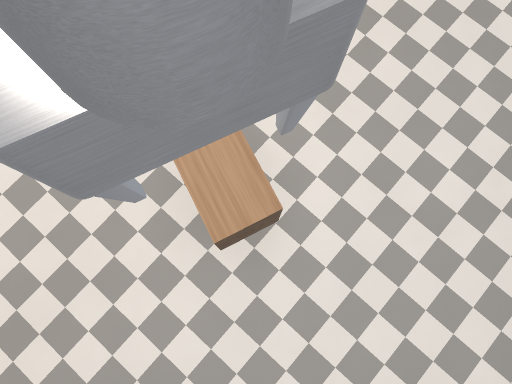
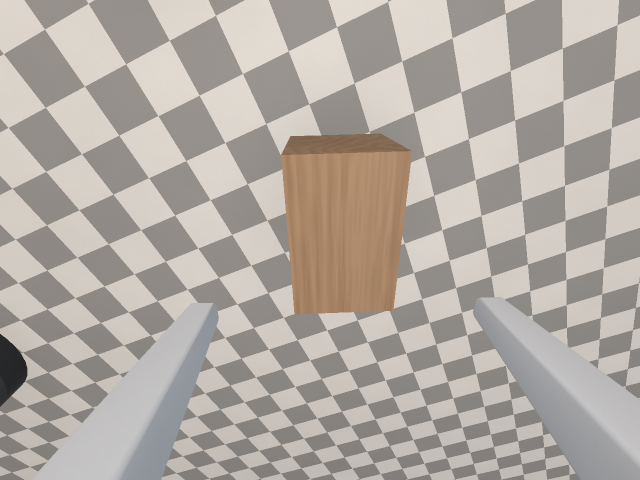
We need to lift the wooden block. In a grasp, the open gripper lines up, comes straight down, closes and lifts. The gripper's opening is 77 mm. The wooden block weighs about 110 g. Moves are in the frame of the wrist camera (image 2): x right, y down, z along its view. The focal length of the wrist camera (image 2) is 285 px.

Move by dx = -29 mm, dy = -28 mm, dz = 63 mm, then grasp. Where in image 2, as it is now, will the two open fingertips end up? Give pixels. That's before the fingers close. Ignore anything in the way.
(204, 226) and (353, 224)

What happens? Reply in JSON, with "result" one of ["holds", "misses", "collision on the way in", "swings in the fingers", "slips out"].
{"result": "collision on the way in"}

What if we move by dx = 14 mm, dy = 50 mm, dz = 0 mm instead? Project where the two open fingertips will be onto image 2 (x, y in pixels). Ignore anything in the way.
(265, 478) and (521, 469)

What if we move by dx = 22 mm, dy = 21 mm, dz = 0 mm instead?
(292, 380) and (548, 373)
